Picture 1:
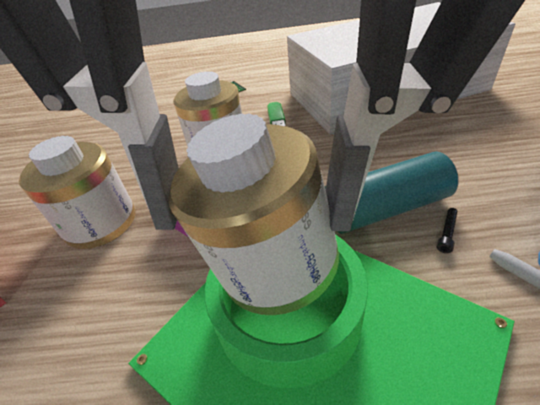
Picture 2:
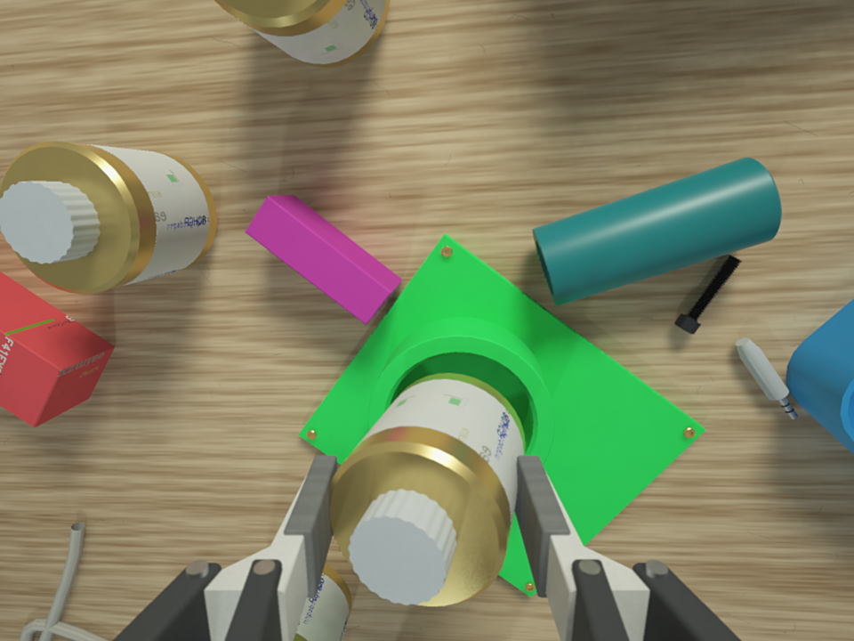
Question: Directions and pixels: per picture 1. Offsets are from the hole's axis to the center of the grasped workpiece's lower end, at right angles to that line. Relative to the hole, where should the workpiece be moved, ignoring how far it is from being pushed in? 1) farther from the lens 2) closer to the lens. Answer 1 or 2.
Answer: 2
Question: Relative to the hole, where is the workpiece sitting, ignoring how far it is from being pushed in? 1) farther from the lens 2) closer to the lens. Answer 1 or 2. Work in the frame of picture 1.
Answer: 1
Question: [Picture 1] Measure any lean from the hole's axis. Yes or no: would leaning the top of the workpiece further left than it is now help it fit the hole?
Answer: no
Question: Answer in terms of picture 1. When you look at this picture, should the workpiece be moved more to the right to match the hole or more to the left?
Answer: right
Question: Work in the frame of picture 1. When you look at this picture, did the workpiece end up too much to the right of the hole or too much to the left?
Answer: left
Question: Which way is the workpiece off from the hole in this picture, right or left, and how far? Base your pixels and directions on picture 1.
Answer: Left, 1 mm
